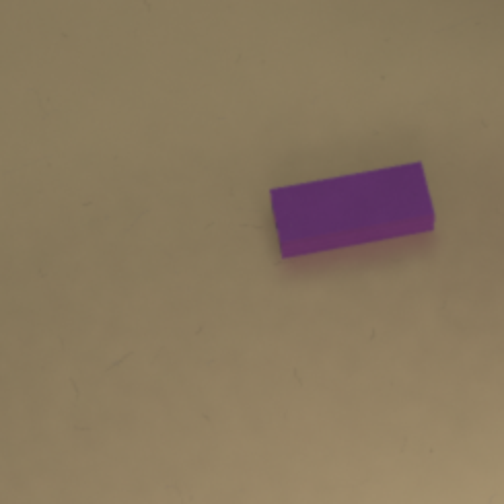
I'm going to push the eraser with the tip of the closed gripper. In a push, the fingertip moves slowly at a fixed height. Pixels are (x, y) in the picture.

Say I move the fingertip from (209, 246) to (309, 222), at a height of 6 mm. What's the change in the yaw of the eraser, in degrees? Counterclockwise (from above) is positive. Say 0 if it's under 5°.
0
